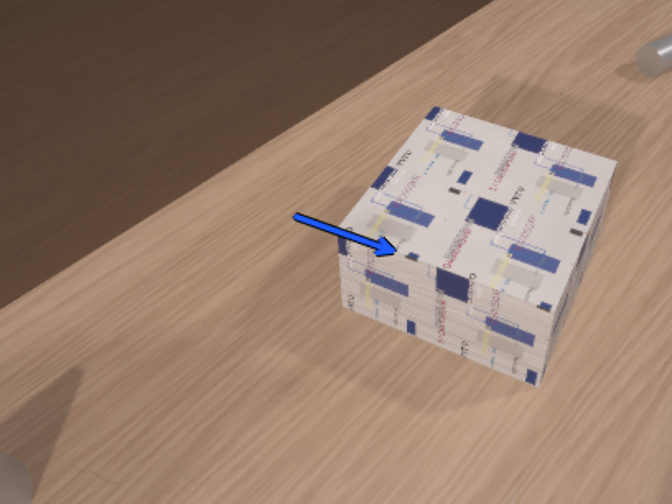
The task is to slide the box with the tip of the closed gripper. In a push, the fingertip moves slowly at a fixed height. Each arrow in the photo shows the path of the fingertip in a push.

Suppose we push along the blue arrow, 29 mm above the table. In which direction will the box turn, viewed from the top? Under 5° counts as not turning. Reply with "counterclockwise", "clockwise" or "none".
counterclockwise
